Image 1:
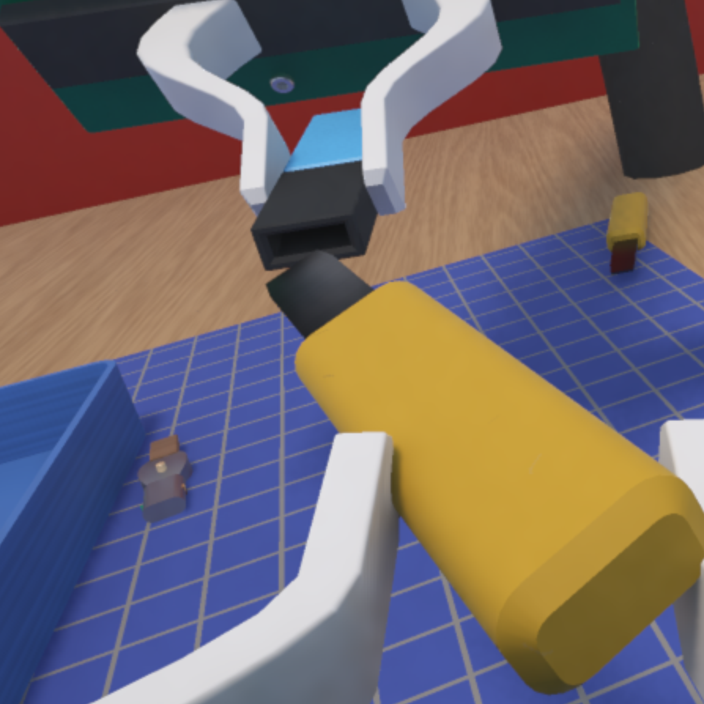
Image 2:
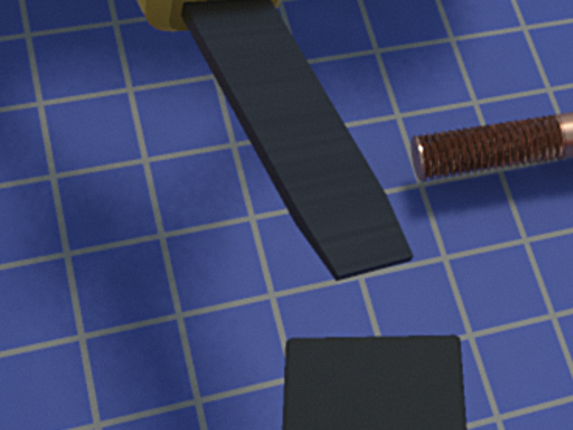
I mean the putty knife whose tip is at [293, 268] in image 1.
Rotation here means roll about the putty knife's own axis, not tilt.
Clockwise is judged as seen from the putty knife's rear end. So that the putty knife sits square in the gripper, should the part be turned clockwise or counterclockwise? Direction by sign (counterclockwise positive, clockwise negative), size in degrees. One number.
-29
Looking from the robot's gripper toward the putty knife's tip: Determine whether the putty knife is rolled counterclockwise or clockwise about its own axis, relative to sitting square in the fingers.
Counterclockwise
